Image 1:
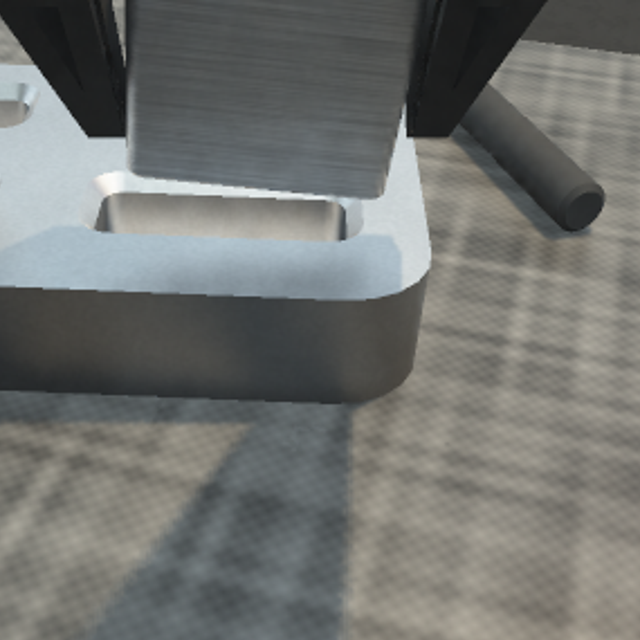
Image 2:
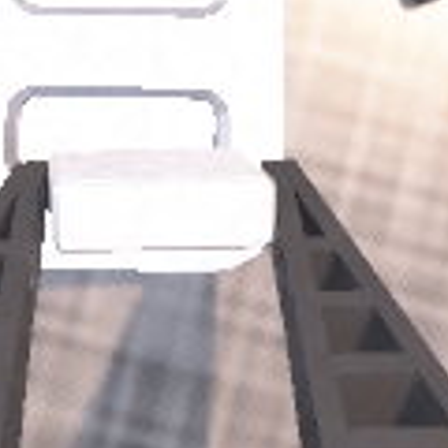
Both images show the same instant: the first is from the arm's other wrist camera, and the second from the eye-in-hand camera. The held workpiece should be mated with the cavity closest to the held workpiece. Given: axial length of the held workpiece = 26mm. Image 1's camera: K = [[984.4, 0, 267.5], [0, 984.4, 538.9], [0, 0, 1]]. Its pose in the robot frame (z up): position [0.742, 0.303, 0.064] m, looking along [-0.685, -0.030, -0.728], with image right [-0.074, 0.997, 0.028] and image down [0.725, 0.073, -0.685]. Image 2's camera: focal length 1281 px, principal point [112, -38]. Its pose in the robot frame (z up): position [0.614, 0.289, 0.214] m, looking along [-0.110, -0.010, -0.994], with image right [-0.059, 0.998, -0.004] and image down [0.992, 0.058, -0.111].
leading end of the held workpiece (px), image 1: [256, 168]
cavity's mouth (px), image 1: [222, 205]
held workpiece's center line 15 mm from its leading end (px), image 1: [269, 48]
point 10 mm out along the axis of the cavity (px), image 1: [221, 131]
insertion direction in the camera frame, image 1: [-0.03, 0.69, 0.73]
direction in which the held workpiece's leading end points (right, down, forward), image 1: [-0.11, 0.58, 0.81]
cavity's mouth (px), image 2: [117, 136]
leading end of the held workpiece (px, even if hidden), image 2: [146, 180]
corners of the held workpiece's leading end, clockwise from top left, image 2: [53, 155], [237, 151], [237, 204], [53, 209]
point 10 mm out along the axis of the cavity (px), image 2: [117, 138]
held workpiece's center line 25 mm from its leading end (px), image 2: [164, 214]
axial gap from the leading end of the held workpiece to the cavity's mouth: 9 mm
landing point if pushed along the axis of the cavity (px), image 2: [145, 177]
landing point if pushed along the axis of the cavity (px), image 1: [255, 231]
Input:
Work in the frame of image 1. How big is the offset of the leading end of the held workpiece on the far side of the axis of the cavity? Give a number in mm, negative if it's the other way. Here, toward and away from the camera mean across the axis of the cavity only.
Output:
-7
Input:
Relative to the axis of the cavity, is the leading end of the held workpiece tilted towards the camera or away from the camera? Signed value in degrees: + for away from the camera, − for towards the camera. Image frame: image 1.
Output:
8
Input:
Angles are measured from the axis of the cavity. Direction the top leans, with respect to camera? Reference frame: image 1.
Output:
Toward the camera.
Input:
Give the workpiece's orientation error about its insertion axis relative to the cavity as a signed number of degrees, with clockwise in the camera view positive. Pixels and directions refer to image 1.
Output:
-2°
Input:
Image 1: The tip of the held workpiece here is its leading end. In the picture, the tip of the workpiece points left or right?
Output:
left
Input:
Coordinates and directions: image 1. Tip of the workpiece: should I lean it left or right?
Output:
Right.
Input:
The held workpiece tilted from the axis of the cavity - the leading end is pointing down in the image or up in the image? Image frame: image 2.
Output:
up
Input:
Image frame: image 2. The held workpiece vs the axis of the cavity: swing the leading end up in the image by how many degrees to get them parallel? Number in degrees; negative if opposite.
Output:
-7
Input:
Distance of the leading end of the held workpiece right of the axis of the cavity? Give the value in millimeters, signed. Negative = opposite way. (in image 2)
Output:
5
